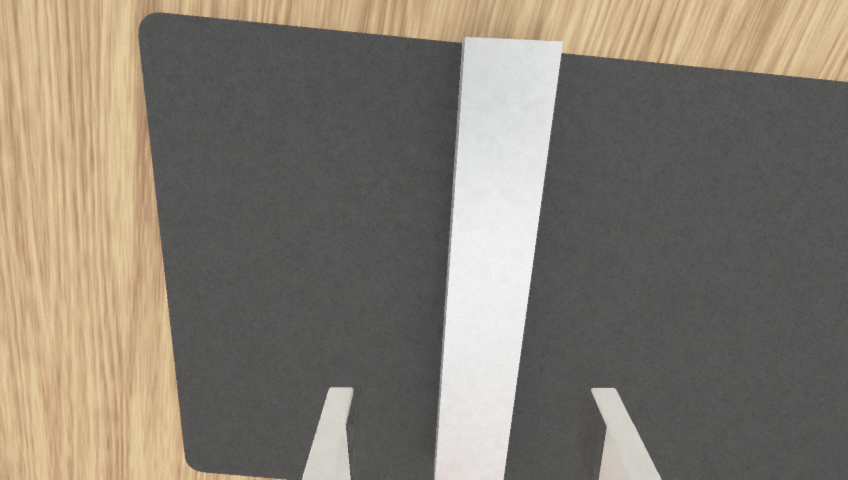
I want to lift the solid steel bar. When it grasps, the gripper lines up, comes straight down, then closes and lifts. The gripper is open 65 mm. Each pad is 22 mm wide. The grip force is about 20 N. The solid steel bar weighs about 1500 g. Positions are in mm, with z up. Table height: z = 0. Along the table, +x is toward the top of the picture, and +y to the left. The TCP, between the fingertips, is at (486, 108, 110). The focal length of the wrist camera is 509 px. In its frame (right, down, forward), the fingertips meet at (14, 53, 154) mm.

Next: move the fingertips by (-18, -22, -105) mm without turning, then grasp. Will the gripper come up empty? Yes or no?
No

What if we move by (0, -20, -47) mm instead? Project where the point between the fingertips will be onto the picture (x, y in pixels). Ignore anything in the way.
(515, 330)

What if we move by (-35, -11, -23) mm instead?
(491, 446)

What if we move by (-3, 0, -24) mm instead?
(465, 373)

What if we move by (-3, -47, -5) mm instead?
(619, 411)
